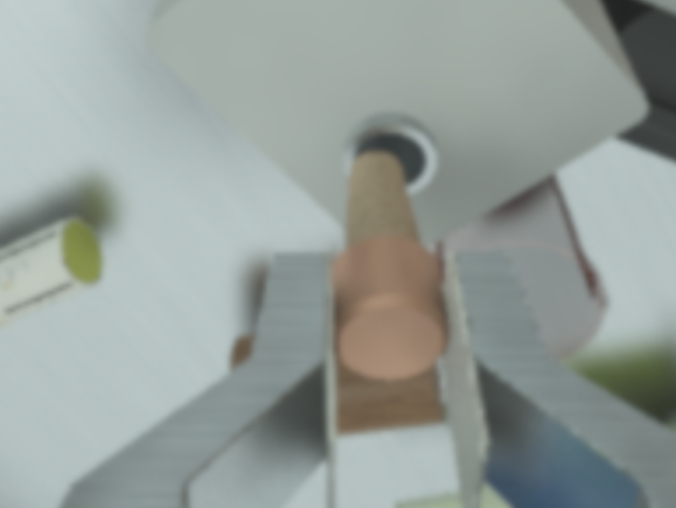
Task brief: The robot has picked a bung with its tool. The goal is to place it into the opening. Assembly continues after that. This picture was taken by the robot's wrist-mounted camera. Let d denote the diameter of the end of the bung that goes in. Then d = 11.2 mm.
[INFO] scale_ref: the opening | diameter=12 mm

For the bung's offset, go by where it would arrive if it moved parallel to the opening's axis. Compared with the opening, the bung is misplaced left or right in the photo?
Left
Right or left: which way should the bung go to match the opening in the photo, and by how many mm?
Right, 2 mm
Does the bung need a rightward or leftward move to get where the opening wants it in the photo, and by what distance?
Rightward, 2 mm
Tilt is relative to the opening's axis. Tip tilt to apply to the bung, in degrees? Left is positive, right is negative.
-2.4°
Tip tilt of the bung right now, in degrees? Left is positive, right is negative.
+2.4°
